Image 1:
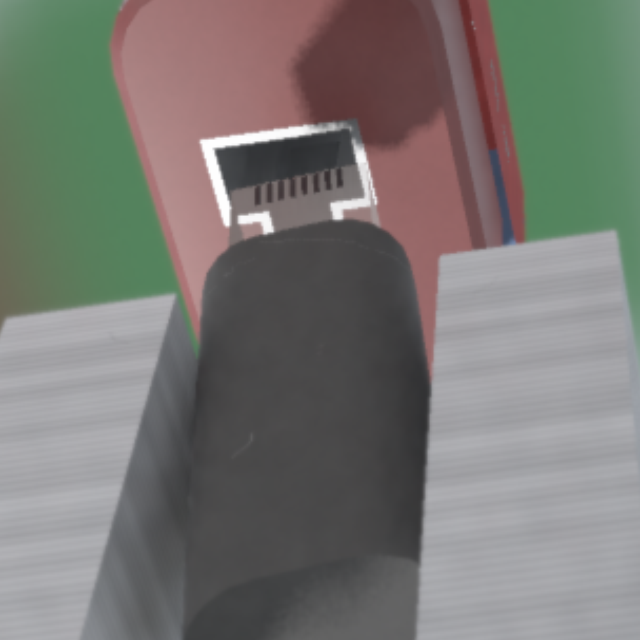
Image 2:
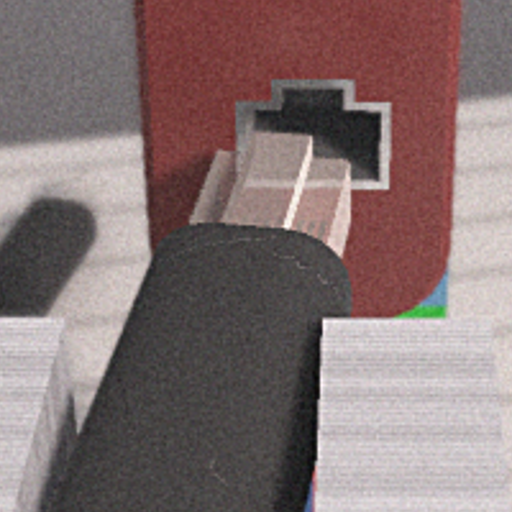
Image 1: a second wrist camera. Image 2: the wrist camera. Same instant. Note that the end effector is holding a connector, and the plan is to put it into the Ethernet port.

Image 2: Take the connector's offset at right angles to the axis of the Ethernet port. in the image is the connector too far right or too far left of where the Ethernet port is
too far left

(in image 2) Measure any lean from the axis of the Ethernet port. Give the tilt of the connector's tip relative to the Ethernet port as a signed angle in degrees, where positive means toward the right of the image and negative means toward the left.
+7°

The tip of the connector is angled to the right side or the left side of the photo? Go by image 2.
It is angled to the right side.

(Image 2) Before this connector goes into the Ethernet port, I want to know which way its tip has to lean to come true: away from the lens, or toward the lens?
Away from the lens

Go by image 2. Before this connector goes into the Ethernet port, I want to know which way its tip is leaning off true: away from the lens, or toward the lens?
Toward the lens
